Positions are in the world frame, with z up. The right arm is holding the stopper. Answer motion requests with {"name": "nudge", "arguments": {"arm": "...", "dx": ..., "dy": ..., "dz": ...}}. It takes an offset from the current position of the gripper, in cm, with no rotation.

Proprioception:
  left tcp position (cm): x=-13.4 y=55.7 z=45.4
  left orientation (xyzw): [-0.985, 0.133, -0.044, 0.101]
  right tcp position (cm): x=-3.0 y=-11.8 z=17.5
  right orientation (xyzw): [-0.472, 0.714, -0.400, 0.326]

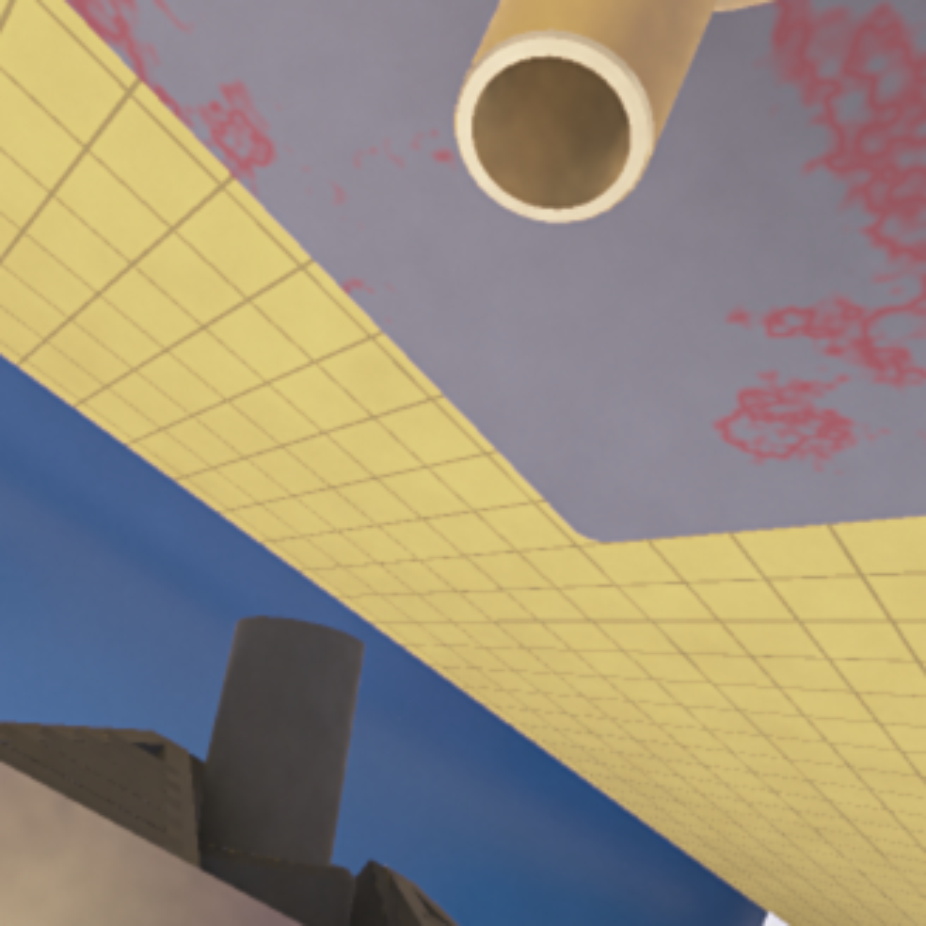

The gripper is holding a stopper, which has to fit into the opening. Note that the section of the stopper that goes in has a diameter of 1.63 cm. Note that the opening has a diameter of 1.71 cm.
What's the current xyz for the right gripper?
x=-3.0 y=-11.8 z=17.5

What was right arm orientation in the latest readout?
[-0.472, 0.714, -0.400, 0.326]

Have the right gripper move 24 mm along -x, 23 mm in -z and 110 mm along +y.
{"name": "nudge", "arguments": {"arm": "right", "dx": -2.4, "dy": 11.0, "dz": -2.3}}

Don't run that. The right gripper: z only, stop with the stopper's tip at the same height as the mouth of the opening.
{"name": "nudge", "arguments": {"arm": "right", "dx": 0.0, "dy": 0.0, "dz": -5.6}}
